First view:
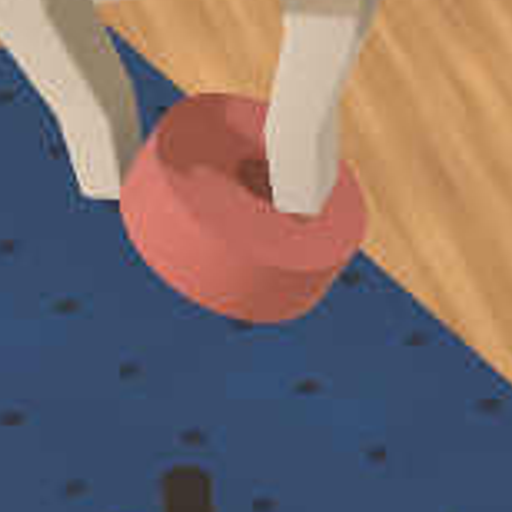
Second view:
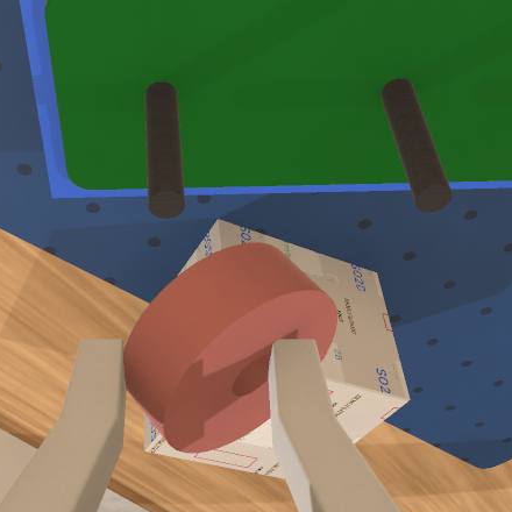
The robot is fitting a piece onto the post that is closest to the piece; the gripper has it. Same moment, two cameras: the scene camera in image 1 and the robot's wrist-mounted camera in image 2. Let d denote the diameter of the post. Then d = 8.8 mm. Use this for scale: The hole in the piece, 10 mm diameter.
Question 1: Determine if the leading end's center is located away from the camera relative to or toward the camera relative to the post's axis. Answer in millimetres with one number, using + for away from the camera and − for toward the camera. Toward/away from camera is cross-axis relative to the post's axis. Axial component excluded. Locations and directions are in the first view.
8.7
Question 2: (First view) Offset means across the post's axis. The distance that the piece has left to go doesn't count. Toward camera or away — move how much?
8.7 mm toward the camera.
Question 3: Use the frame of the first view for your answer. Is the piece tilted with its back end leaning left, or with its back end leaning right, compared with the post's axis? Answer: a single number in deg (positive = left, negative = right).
-29
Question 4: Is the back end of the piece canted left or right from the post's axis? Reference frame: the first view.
Right
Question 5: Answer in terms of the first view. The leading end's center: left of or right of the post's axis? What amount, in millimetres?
Right, 10.8 mm
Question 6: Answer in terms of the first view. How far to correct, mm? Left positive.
10.8 mm
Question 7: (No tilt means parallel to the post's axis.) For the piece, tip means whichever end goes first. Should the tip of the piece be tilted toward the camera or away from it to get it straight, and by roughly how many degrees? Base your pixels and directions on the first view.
Toward the camera, 12°
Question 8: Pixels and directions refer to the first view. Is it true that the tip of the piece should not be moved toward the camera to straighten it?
No
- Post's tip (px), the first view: [185, 481]
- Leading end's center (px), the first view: [225, 233]
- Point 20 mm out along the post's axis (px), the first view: [176, 393]
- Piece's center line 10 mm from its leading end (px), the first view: [252, 195]
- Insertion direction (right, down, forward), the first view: [-0.04, 0.82, 0.57]
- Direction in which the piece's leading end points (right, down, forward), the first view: [-0.55, 0.65, 0.53]
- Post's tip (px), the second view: [166, 205]
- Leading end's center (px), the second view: [208, 326]
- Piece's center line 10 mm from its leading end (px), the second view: [240, 361]
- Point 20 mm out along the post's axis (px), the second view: [169, 267]
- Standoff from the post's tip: 46.8 mm
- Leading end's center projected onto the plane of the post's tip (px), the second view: [194, 164]
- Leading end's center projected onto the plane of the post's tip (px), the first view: [244, 444]
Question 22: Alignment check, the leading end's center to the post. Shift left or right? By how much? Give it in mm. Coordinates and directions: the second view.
Left, 7.2 mm
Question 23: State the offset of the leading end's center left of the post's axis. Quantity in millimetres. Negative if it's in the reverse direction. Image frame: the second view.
-7.2
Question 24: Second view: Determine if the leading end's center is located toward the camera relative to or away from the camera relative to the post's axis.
Toward
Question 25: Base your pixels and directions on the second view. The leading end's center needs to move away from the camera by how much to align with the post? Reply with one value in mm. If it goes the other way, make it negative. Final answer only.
11.8
